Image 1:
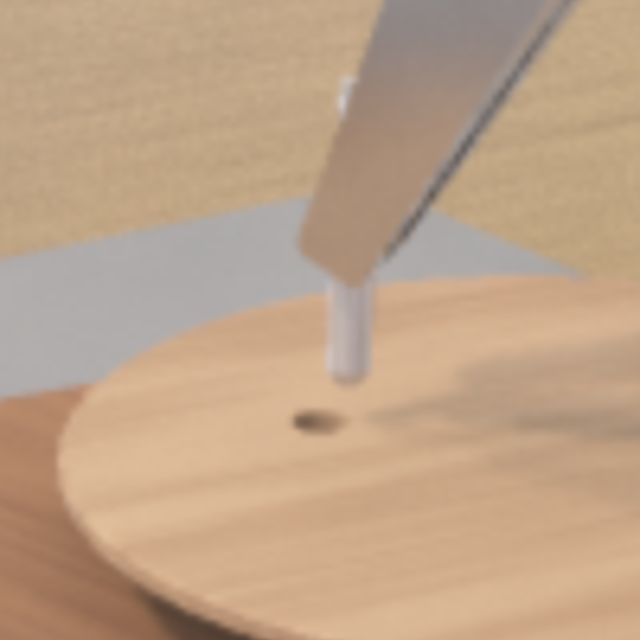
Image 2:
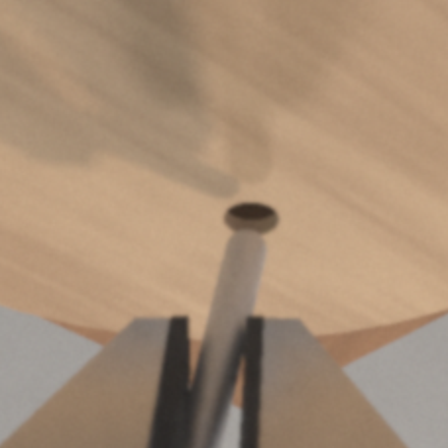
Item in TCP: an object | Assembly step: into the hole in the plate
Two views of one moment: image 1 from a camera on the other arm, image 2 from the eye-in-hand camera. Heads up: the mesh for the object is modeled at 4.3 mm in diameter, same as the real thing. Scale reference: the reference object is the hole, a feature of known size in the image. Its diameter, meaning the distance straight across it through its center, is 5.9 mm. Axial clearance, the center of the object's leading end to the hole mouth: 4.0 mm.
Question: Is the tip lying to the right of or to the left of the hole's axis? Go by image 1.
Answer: right

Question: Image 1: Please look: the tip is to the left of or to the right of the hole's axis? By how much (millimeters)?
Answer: right, 3 mm

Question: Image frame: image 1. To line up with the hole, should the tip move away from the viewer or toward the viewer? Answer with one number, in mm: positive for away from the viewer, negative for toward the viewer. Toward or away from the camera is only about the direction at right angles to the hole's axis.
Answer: 1

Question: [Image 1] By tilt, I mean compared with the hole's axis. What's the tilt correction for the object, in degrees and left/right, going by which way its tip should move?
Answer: 3.4° right

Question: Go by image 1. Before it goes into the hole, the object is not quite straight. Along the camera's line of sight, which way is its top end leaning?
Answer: Away from the camera

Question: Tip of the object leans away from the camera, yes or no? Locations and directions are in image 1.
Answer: No
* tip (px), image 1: (347, 386)
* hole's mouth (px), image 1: (319, 421)
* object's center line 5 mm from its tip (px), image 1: (350, 336)
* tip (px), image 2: (250, 233)
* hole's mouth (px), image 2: (251, 219)
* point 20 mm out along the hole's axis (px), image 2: (248, 382)
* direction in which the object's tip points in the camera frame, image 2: [0.18, -0.83, 0.53]
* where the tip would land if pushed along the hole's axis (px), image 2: (250, 202)
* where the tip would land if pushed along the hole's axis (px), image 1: (347, 424)
